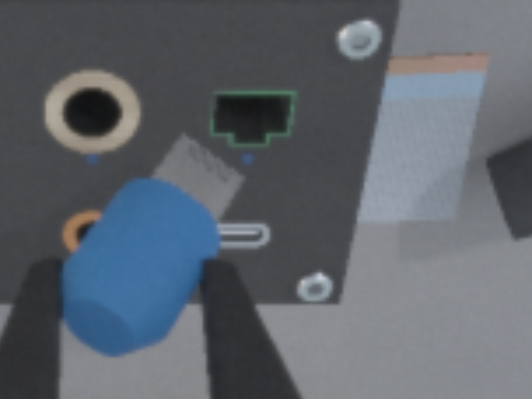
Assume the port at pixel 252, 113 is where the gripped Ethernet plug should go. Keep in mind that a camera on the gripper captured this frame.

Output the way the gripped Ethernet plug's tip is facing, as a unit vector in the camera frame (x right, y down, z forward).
[0.42, -0.61, 0.67]
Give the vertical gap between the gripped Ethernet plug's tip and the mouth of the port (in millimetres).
9 mm
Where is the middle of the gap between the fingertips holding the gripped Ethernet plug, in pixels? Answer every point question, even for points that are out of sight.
(131, 271)
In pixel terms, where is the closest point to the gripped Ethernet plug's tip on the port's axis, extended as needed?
(258, 147)
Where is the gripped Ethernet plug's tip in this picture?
(204, 168)
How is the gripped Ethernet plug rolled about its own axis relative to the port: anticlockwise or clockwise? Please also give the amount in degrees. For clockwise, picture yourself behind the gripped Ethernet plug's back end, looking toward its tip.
Clockwise, 26.6°
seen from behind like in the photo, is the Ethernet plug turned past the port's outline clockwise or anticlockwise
clockwise
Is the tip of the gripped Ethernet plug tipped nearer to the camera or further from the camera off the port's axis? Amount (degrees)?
Further, 5.8°
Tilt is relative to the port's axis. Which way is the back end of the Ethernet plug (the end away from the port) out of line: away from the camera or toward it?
Toward it
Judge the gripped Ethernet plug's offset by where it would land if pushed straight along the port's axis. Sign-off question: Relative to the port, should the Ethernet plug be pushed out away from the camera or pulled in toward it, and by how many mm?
In toward the camera, 2 mm
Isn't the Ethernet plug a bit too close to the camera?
No
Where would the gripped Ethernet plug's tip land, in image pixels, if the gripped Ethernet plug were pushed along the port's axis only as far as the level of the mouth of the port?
(200, 134)
